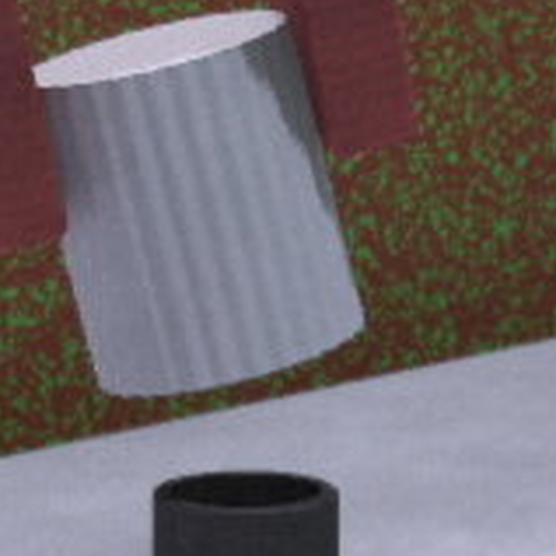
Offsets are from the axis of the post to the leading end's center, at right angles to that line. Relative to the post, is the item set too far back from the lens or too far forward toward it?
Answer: Too far back from the lens, 3.6 mm.

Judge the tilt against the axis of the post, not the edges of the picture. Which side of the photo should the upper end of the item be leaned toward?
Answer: The right.

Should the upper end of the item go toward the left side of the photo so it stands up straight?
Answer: No

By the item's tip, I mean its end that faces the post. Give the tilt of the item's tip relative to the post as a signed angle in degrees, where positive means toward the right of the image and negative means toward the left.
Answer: +13.5°

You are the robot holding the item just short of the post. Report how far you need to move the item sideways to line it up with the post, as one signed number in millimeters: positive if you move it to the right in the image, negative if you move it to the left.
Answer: +0.9 mm

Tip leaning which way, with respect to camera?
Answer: Away from the camera.
